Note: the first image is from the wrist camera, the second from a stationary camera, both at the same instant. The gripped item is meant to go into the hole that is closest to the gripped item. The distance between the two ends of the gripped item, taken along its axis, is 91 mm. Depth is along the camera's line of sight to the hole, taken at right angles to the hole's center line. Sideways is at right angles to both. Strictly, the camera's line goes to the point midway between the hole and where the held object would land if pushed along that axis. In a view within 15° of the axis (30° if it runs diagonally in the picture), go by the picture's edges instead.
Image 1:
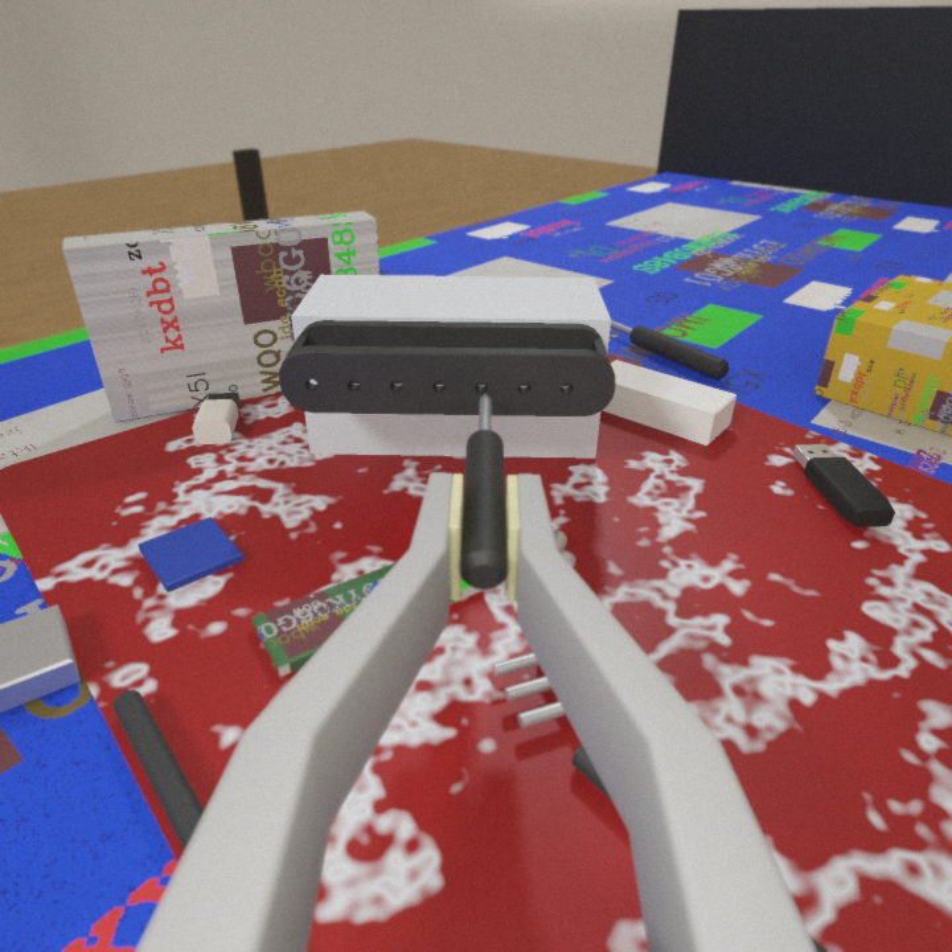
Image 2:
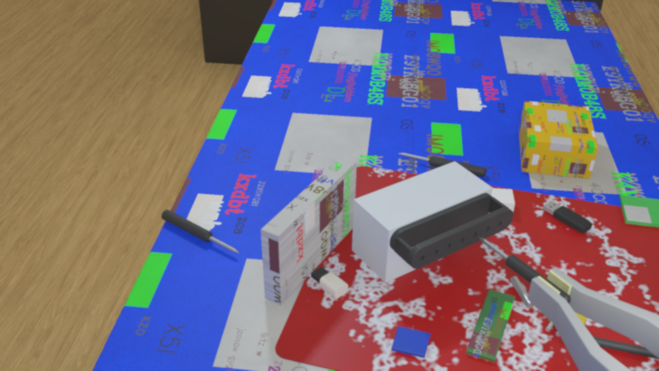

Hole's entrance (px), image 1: [481, 387]
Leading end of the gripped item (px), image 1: [485, 393]
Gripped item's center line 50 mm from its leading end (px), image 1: [484, 473]
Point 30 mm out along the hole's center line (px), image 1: [480, 433]
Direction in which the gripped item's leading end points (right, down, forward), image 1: [0.02, -0.50, 0.86]
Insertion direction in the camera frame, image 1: [0.02, -0.53, 0.85]
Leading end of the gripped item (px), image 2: [478, 236]
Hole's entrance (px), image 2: [475, 234]
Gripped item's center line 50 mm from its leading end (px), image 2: [524, 270]
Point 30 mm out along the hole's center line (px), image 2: [501, 255]
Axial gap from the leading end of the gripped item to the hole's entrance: 3 mm
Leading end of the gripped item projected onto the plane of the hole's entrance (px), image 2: [476, 234]
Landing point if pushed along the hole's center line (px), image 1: [485, 389]
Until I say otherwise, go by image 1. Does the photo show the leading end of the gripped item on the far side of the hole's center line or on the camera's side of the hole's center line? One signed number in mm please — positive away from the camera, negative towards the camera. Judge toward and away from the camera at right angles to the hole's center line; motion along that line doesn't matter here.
1
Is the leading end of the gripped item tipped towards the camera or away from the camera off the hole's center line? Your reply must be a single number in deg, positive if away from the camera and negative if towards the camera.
2
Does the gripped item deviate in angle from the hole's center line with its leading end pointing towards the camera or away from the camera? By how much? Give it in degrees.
Away, 2°
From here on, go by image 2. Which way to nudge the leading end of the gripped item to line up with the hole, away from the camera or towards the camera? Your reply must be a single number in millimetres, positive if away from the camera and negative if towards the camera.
-1
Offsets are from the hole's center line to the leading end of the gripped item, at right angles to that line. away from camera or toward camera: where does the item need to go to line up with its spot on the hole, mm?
toward camera, 1 mm
